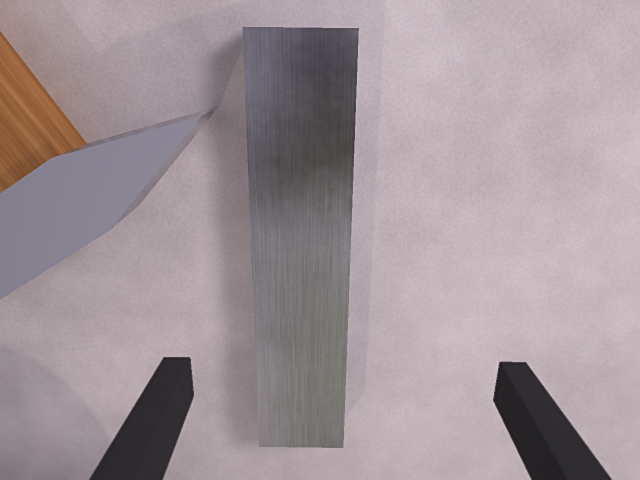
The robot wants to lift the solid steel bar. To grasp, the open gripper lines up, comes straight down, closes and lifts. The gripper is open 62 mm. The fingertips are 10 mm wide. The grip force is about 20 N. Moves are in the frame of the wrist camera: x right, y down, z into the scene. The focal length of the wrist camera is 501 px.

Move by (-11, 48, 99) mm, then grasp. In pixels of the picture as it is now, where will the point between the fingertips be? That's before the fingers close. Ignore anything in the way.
(305, 429)

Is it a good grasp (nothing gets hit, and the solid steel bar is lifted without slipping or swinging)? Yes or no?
No
